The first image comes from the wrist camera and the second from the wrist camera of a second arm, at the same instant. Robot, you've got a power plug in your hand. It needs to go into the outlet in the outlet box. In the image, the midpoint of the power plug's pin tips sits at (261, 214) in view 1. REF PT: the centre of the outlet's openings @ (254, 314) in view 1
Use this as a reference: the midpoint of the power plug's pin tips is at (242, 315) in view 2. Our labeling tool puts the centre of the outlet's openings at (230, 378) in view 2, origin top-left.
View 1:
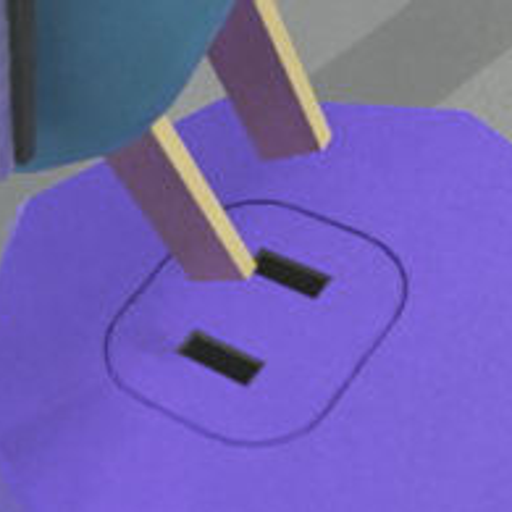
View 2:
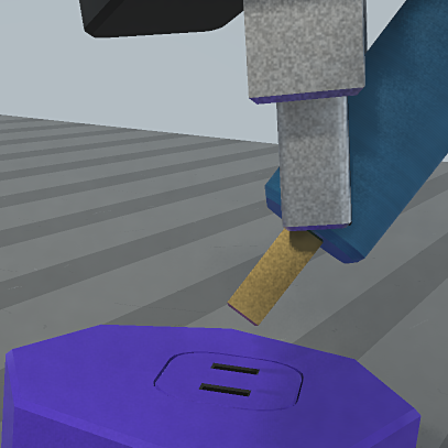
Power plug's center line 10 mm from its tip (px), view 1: (204, 114)
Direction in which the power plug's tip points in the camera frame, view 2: [-0.59, 0.79, 0.16]
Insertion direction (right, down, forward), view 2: [-0.06, 0.96, 0.29]
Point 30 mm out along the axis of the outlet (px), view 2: (249, 206)

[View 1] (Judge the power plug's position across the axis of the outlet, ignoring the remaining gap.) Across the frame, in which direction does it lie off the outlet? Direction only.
left

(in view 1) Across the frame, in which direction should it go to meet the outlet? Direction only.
right

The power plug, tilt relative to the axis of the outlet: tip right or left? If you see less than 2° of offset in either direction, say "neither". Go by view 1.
Right

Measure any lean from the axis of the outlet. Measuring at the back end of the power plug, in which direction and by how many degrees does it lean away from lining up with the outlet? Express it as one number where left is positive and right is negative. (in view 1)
+33°
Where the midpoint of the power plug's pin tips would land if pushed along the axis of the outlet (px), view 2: (235, 378)
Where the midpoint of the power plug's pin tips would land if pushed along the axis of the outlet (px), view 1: (244, 314)
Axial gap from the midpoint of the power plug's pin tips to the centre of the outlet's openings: 0.0114 m

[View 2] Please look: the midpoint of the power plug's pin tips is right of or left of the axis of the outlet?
Right

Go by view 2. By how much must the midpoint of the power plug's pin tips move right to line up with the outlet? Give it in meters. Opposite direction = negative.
-0.0009
